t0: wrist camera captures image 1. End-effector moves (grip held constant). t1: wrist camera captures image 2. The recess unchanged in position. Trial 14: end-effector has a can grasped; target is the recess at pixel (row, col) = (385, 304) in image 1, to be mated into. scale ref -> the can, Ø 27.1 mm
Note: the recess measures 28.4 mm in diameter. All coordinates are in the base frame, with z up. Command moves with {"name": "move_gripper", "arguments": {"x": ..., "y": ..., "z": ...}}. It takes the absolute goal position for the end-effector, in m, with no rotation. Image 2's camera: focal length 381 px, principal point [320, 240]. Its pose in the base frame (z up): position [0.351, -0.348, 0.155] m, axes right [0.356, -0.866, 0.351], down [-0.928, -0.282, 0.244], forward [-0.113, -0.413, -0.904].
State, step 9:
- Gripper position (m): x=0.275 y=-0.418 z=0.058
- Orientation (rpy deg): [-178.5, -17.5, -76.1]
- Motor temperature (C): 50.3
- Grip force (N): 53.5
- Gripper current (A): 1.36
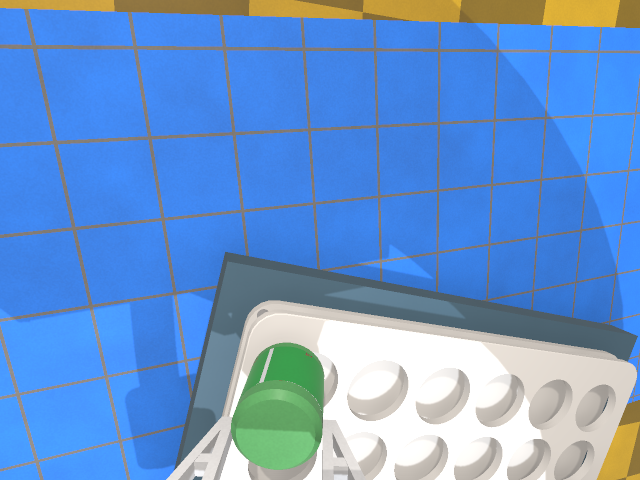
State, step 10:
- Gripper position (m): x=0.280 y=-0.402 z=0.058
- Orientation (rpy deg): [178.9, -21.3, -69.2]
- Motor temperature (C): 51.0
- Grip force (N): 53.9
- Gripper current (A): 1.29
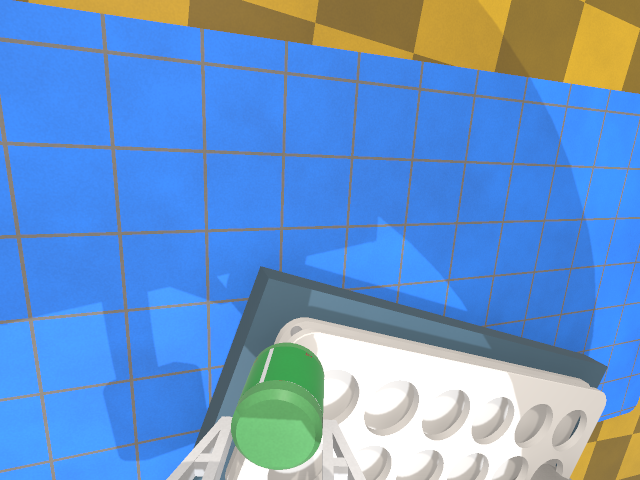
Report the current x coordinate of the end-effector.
0.280

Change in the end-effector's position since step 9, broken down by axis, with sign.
x=0.005 y=0.016 z=0.000

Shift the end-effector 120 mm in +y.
{"name": "move_gripper", "arguments": {"x": 0.280, "y": -0.282, "z": 0.058}}
